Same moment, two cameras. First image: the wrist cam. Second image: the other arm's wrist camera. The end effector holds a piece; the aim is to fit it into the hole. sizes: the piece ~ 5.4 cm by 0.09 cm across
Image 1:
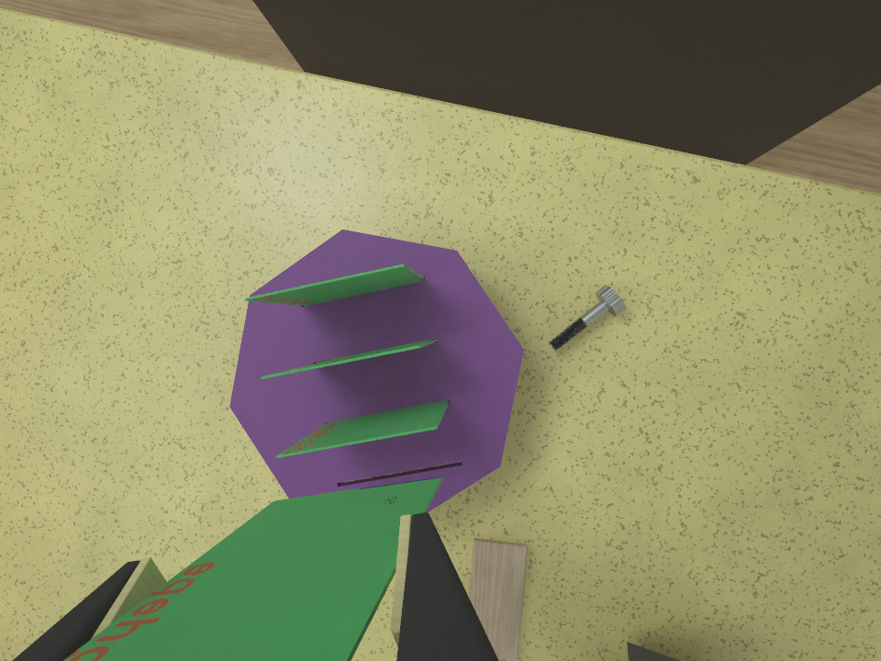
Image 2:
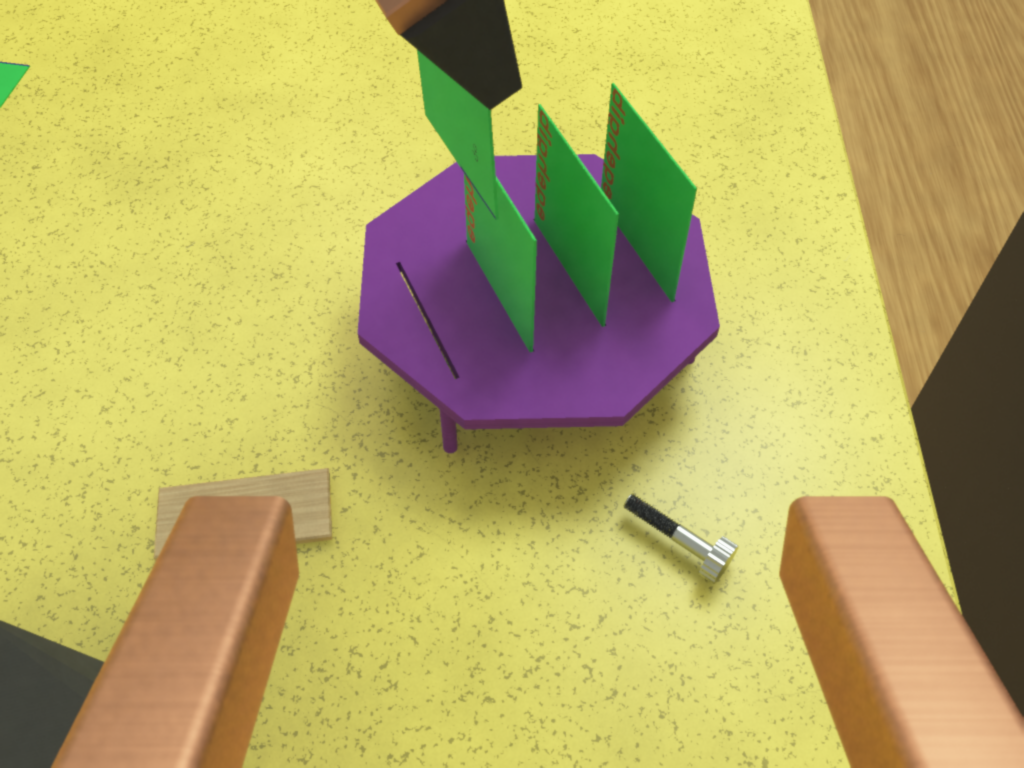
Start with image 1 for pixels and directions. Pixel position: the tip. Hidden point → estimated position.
(355, 490)
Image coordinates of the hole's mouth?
(398, 474)
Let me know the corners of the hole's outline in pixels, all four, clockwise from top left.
(338, 482), (460, 461), (460, 465), (339, 486)
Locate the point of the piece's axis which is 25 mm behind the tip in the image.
(321, 526)
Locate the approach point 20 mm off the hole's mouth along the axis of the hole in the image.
(390, 489)
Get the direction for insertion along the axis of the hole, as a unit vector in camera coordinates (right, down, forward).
[0.09, -0.02, 1.00]
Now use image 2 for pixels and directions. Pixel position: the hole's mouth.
(426, 317)
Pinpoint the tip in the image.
(459, 164)
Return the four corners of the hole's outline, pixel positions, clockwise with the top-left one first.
(396, 264), (400, 262), (459, 376), (454, 377)
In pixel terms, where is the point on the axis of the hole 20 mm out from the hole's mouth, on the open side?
(422, 277)
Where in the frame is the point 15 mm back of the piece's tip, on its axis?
(455, 120)
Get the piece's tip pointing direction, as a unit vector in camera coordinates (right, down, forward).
[0.04, 0.65, 0.76]
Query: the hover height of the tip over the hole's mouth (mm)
63
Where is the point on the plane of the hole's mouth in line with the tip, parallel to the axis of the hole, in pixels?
(466, 305)
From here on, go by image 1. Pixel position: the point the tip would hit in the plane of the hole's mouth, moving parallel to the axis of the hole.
(393, 440)
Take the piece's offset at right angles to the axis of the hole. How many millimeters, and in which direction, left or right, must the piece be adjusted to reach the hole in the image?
2 mm, right
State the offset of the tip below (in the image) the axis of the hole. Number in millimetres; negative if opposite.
-14
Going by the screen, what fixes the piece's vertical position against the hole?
Bring it lower
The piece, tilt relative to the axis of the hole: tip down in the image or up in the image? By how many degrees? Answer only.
2 degrees up
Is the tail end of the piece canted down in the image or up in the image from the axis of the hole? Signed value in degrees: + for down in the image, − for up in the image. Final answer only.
2
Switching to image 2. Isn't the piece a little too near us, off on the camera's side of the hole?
No
